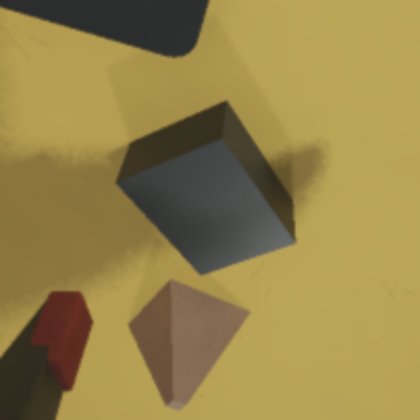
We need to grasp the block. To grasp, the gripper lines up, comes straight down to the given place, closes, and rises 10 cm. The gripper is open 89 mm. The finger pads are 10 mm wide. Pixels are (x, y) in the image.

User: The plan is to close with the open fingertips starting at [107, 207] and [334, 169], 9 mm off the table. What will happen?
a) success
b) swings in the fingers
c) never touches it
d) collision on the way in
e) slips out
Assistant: a
